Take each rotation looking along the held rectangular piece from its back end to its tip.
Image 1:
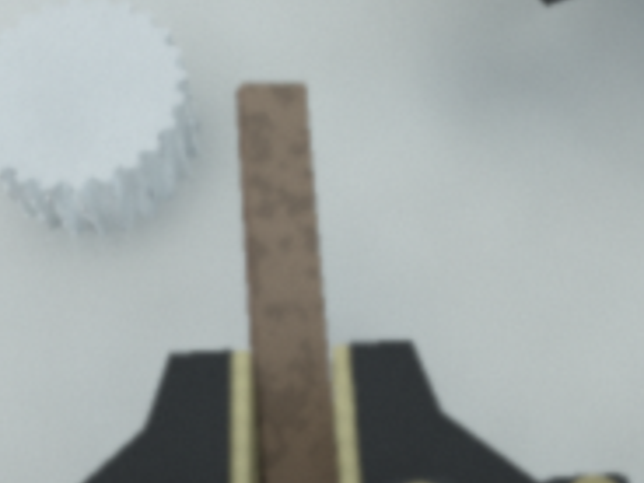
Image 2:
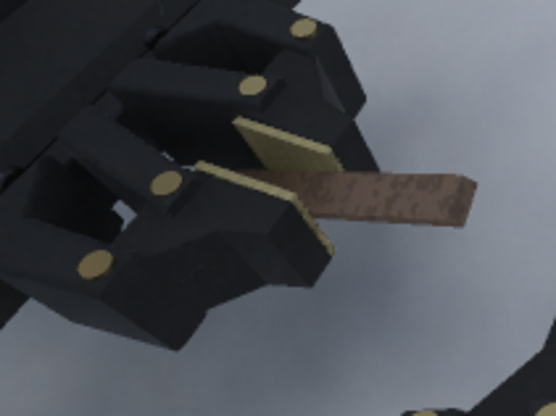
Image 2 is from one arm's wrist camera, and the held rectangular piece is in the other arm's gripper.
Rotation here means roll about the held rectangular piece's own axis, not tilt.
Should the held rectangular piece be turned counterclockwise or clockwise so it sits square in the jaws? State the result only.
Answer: counterclockwise
